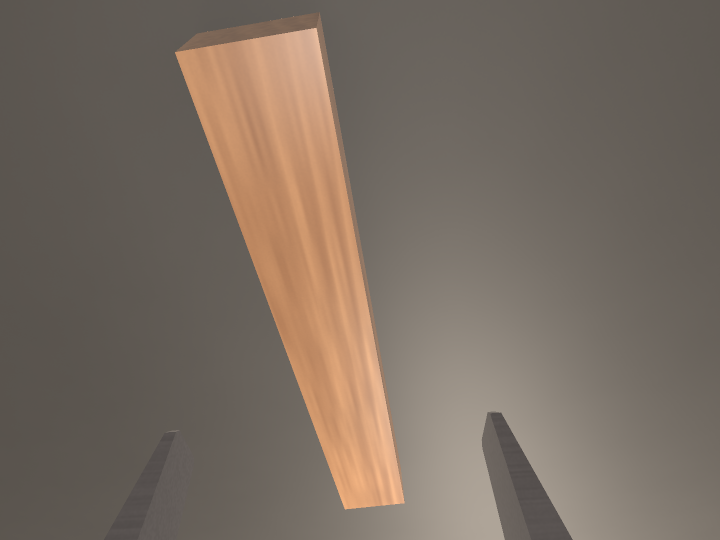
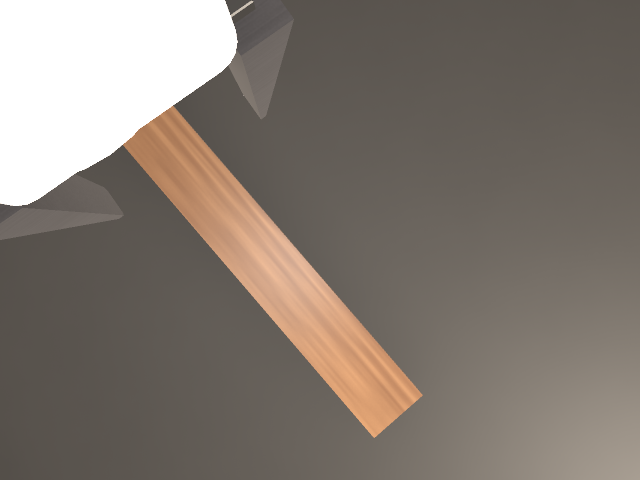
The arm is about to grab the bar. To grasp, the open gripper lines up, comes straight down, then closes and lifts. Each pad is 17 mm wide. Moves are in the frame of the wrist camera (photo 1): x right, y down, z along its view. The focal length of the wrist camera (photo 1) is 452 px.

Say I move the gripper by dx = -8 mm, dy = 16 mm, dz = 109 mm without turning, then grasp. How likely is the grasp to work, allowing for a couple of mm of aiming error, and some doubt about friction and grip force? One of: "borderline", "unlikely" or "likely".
likely
